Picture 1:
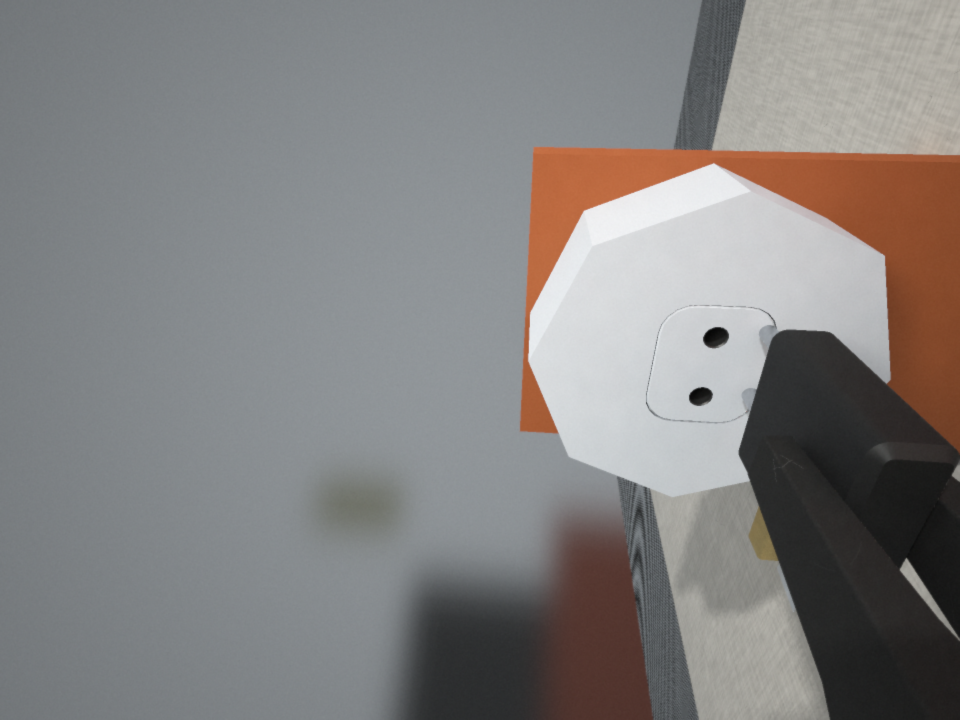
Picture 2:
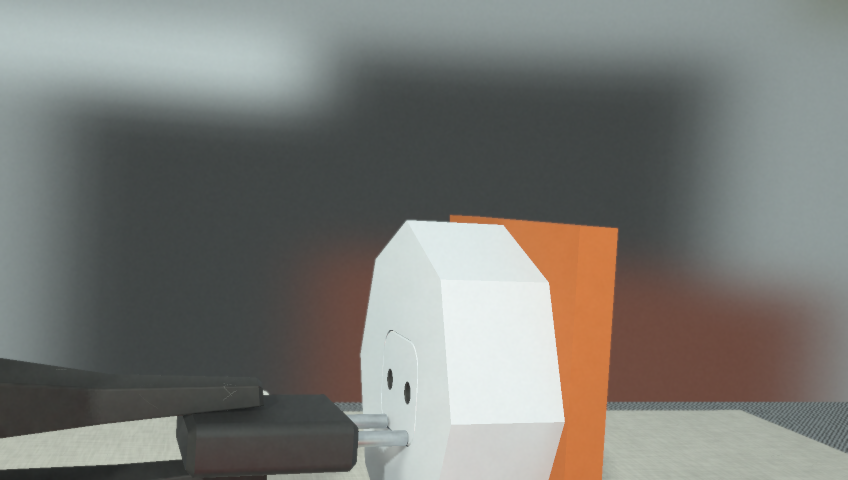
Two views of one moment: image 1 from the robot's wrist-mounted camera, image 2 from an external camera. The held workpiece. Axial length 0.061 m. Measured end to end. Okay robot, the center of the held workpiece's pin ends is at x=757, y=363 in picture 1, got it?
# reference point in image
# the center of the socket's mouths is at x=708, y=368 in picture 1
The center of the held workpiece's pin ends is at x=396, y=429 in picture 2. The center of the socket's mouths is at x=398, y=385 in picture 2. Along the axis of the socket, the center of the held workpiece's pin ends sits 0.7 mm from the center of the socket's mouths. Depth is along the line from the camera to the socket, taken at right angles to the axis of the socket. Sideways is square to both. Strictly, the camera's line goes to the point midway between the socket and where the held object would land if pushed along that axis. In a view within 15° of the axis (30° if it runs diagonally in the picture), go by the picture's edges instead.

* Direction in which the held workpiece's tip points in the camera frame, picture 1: [0.10, -0.47, 0.87]
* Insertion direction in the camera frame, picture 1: [0.09, -0.51, 0.85]
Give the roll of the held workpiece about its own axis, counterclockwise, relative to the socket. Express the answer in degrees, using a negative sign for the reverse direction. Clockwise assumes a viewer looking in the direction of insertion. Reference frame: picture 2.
0.0
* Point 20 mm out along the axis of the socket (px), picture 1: x=730, y=412
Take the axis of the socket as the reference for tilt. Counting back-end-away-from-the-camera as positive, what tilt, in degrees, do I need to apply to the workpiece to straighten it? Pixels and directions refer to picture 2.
2.7 degrees
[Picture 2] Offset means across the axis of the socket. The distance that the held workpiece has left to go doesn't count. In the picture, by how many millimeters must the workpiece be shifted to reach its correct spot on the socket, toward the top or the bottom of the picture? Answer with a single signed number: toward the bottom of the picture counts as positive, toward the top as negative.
-12.5 mm
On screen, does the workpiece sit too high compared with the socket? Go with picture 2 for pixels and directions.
No
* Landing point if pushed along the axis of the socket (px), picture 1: x=756, y=362
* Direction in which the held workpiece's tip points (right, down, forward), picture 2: [0.94, 0.05, 0.34]
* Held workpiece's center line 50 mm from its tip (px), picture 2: x=222, y=433
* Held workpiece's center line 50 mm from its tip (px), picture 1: x=850, y=494
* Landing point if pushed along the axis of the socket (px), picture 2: x=398, y=429
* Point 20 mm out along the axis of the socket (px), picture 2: x=331, y=386
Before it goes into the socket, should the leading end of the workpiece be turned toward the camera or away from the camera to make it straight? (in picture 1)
toward
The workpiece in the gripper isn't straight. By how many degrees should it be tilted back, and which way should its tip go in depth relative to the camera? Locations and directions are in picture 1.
2.5°, tip toward the camera
